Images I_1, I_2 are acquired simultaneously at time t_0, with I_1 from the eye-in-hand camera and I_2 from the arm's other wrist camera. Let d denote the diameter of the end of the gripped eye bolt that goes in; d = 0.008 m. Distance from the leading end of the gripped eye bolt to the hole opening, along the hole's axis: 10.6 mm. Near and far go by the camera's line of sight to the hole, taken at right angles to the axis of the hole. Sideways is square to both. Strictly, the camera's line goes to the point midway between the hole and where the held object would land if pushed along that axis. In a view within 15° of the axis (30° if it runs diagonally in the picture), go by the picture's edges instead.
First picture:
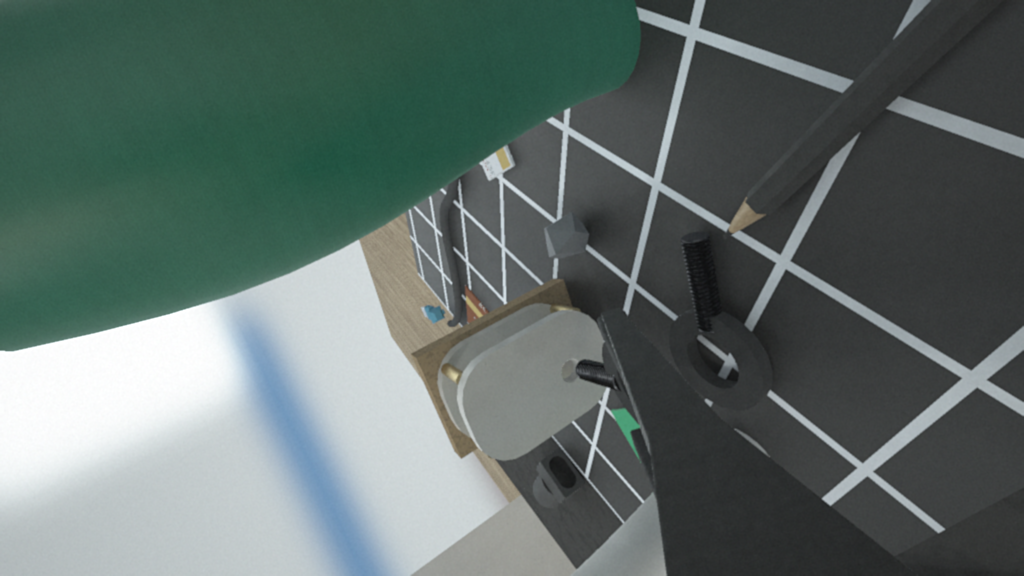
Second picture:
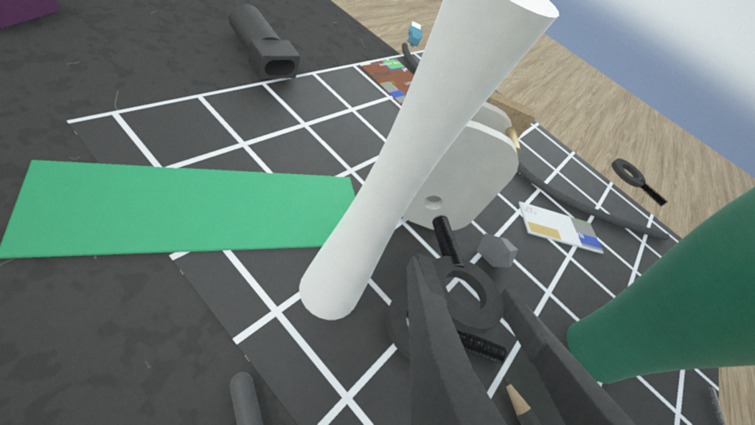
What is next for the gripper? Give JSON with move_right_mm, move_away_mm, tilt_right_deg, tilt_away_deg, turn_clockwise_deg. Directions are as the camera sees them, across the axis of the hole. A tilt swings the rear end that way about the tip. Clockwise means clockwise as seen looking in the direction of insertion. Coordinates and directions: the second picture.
{"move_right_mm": -3.4, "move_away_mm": -1.5, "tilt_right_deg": -15, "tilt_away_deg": 1, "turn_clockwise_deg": 0}
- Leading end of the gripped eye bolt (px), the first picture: (584, 369)
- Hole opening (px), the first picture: (571, 370)
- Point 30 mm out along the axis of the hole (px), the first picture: (622, 392)
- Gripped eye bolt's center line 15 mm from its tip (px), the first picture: (602, 374)
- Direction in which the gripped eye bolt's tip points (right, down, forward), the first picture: [-0.28, 0.05, 0.96]
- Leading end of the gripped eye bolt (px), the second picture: (439, 220)
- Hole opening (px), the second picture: (433, 202)
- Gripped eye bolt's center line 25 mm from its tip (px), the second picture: (453, 261)
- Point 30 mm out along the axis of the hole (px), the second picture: (431, 249)
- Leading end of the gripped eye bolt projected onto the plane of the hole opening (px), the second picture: (440, 205)
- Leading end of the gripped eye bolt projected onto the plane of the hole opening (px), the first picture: (568, 362)
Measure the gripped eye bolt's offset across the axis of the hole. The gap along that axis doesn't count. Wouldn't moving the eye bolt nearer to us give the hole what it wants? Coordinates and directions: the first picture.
No
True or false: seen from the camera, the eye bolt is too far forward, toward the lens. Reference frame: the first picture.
True
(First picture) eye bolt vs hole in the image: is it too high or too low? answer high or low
high
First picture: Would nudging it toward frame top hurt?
Yes
